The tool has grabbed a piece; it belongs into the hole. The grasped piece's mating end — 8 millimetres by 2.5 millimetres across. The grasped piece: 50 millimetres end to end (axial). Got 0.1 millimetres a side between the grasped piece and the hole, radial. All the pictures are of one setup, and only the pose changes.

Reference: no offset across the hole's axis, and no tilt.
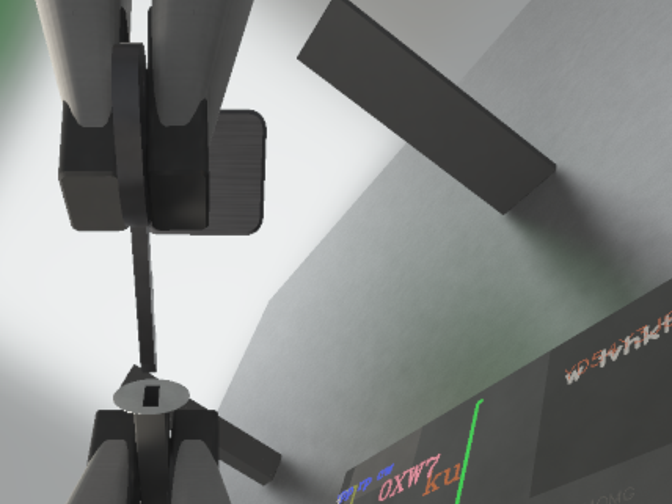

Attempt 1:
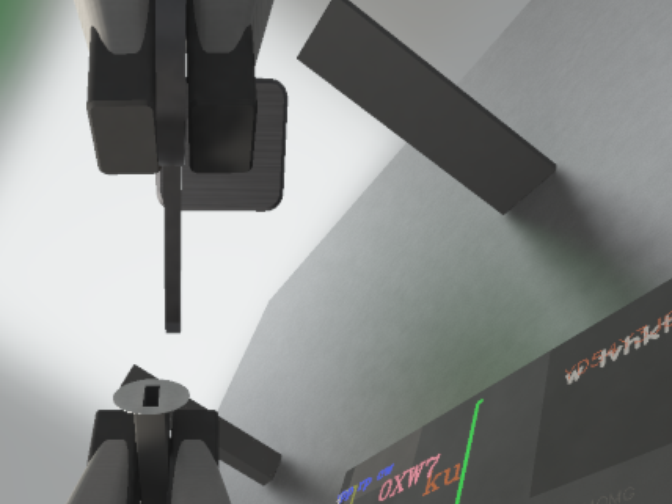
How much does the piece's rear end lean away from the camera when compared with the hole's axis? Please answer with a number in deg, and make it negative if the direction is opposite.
-1
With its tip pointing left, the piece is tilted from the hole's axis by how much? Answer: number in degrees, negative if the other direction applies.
2
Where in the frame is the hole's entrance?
[151, 396]

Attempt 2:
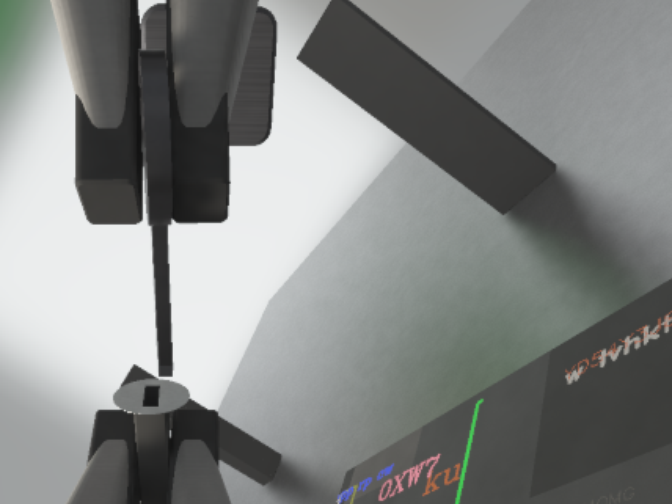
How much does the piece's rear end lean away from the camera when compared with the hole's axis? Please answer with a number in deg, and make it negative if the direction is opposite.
6
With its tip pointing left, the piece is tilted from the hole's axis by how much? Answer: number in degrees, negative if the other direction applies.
0
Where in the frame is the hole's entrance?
[151, 396]

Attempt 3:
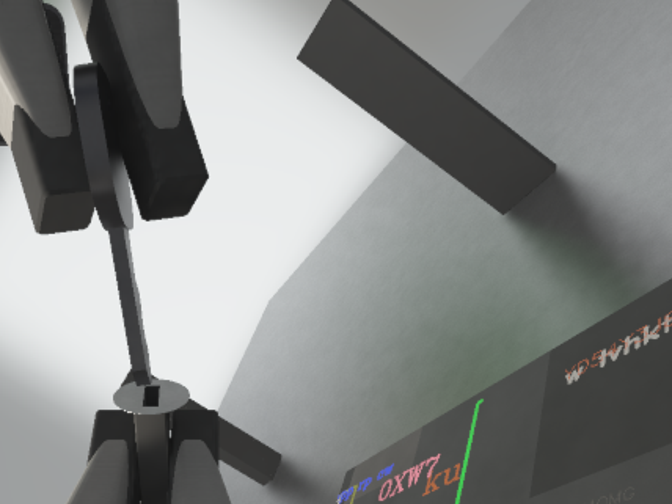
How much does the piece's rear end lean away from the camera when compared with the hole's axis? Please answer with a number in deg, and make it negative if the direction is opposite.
18
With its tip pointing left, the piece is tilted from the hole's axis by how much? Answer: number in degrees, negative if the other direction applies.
-6
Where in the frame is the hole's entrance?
[151, 396]

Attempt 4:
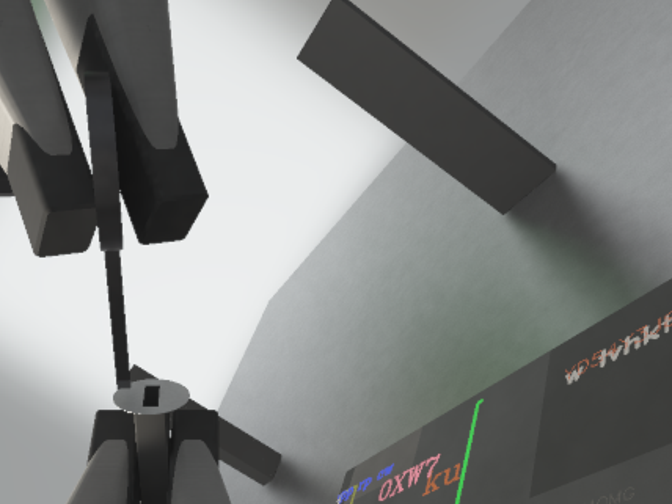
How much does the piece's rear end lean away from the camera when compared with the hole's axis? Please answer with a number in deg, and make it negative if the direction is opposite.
-1
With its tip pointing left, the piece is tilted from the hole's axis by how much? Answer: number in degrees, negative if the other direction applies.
0
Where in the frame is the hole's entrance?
[151, 396]

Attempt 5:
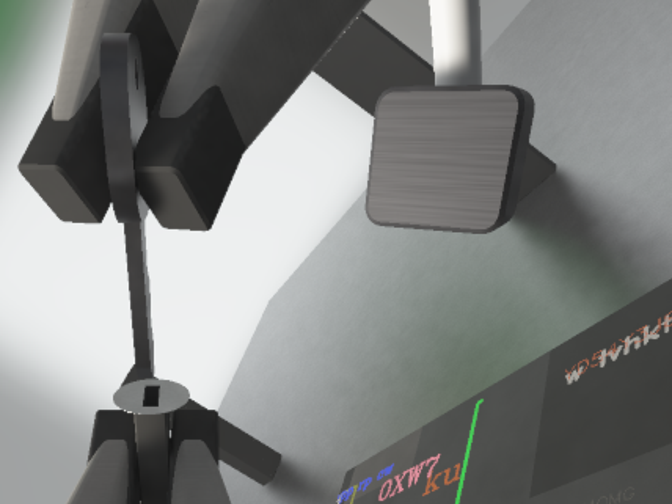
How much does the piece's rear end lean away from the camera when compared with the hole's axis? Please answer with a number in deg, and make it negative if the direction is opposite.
3
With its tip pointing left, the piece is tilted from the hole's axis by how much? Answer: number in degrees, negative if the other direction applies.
0
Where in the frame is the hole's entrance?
[151, 396]

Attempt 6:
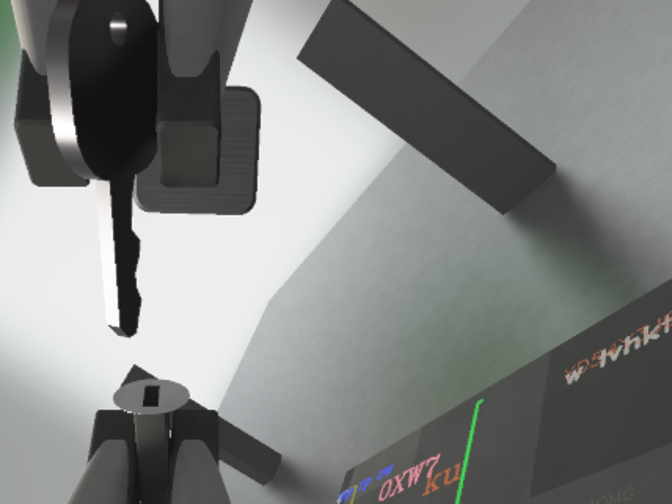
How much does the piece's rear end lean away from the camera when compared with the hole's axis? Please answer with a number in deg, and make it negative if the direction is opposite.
0
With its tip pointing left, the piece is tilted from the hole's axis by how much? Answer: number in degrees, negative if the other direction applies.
1
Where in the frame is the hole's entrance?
[151, 396]
